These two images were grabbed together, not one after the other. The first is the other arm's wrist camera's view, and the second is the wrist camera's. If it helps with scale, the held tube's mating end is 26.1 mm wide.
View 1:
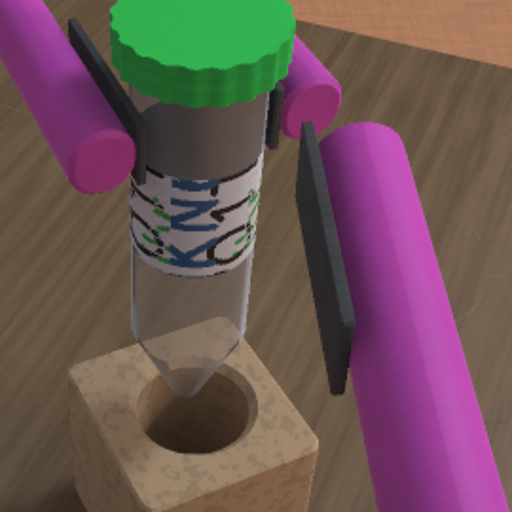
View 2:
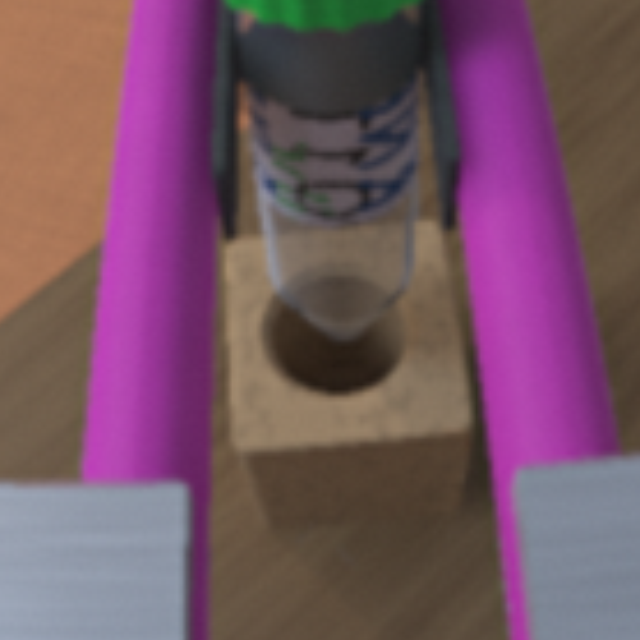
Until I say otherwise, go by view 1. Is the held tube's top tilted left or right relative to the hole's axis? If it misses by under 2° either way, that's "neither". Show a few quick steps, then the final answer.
Bottom at [185, 386]
50 mm back along its center line: [192, 236]
If it were straight, that would be at [191, 229]
The difference has a component of 0.8 px right
At about 4.76 px/mm, that's 0.8 / 4.76 = 0.2 mm
Its top leans asin(0.2 / 50) = 0° that way
So: neither
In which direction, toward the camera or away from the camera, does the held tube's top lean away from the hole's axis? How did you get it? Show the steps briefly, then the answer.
Bottom at [185, 386]
50 mm back along its center line: [192, 236]
If it were straight, that would be at [191, 229]
The difference has a component of 6.8 px toward the camera
At about 3.1 px/mm, that's 6.8 / 3.1 = 2.2 mm
Its top leans asin(2.2 / 50) = 3° that way, so its bottom points away from the camera
So: Toward
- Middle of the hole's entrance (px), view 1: [192, 404]
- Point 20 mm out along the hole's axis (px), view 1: [195, 347]
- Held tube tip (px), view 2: [344, 327]
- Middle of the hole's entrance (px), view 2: [339, 328]
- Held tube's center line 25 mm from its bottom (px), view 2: [340, 254]
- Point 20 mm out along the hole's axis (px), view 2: [334, 277]
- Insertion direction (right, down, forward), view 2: [0.06, 0.63, 0.78]
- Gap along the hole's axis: 4.6 mm
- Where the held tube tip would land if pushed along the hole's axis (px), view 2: [345, 338]
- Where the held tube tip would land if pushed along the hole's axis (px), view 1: [184, 398]
